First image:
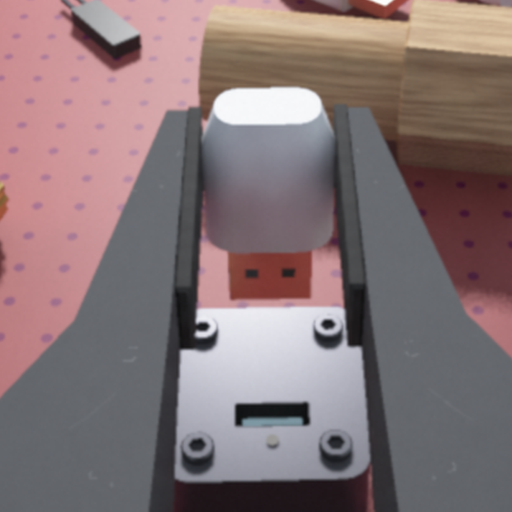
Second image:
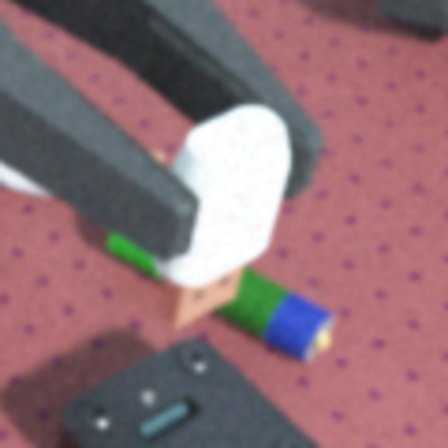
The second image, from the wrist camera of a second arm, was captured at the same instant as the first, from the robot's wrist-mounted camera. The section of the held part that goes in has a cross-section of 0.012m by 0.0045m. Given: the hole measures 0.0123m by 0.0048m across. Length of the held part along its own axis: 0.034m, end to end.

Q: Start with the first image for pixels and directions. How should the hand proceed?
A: It's lined up and straight, so push it straight in.
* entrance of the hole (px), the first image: (272, 414)
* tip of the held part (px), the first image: (270, 289)
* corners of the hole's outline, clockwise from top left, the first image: (234, 403), (309, 401), (310, 425), (234, 427)
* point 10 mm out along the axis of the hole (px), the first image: (271, 374)
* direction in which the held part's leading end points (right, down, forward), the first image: [0.00, 0.80, 0.59]
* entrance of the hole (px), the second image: (167, 418)
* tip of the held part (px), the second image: (195, 304)
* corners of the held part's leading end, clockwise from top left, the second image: (155, 311), (215, 279), (234, 297), (175, 330)
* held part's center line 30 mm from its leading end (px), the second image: (230, 159)
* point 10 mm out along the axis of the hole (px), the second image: (176, 381)
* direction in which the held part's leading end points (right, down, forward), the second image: [0.01, 0.64, 0.77]
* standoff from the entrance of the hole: 29.1 mm
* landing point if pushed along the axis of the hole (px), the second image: (167, 418)
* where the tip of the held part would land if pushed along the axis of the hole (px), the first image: (272, 414)
